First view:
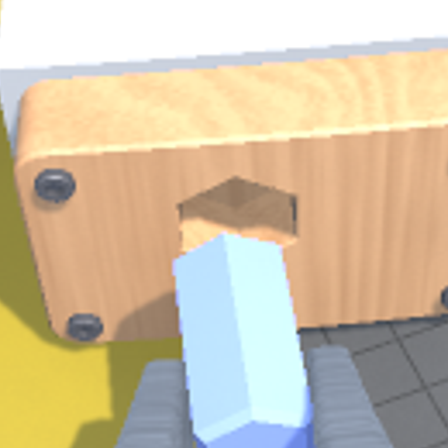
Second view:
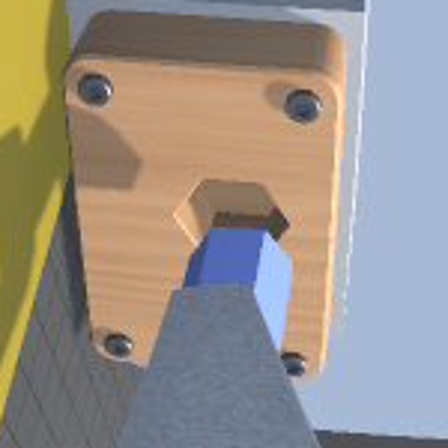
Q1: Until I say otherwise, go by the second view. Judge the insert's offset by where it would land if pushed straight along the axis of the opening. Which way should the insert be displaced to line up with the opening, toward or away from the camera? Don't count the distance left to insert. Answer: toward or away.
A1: away

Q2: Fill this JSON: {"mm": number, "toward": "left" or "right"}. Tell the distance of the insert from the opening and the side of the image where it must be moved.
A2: {"mm": 2.7, "toward": "left"}

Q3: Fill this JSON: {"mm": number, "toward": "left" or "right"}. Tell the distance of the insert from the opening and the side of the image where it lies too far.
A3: {"mm": 2.7, "toward": "right"}

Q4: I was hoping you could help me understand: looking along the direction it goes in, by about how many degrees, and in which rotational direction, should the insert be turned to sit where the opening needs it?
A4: 3° clockwise

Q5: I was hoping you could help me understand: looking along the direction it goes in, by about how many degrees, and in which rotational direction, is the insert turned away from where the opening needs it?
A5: 3° counterclockwise

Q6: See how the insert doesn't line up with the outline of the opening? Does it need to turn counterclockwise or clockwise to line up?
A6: clockwise

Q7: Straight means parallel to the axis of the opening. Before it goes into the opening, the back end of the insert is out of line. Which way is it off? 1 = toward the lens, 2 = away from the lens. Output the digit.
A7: 2

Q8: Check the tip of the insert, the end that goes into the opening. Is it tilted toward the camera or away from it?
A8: Toward the camera
